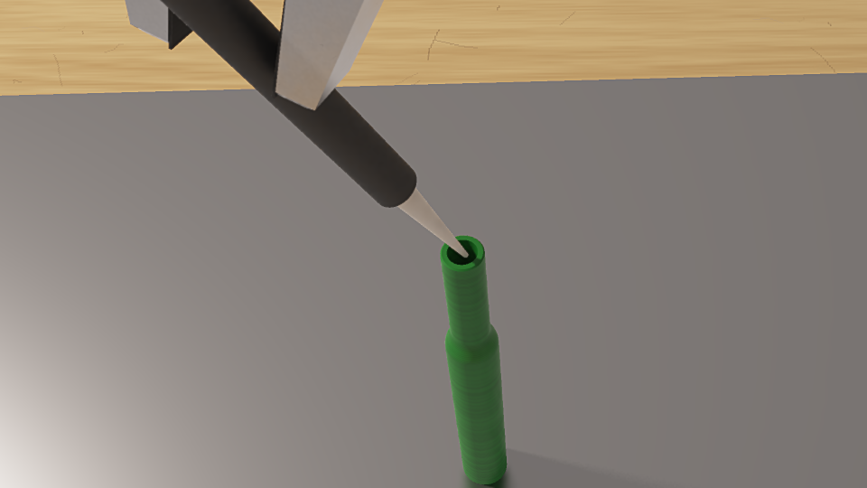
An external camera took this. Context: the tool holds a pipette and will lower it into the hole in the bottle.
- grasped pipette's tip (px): (465, 255)
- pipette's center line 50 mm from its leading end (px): (363, 154)
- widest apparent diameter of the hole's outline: 31 px
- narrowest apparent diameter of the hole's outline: 25 px
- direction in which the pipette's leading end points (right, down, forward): [0.46, 0.43, 0.77]
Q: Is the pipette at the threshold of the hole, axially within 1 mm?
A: yes
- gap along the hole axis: 0.4 mm
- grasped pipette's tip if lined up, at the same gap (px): (462, 251)
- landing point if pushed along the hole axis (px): (466, 256)
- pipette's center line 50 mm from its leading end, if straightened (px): (451, 116)
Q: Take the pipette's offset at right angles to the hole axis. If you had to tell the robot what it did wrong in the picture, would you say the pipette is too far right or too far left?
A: I'd say it's too far right.
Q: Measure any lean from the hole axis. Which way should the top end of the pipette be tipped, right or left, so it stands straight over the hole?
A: It should be tipped right.
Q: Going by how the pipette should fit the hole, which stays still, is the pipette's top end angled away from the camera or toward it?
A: The top end is angled 5.6 degrees toward the camera.
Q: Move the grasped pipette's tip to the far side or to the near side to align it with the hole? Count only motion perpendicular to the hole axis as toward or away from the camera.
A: far side
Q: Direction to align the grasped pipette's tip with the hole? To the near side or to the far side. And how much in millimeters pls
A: far side, 1.4 mm
